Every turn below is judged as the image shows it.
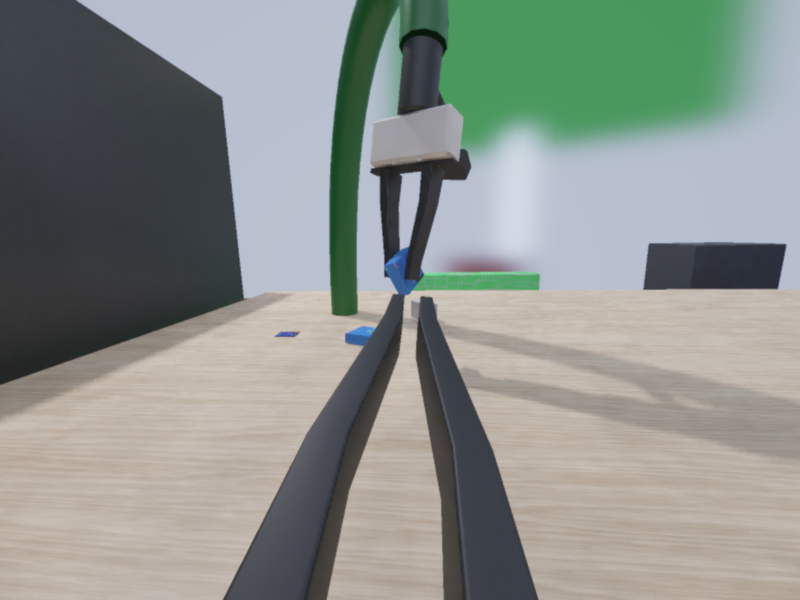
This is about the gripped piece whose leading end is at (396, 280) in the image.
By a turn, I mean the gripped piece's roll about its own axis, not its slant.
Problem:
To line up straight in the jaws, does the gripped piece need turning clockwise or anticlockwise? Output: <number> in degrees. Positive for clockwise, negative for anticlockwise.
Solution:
15
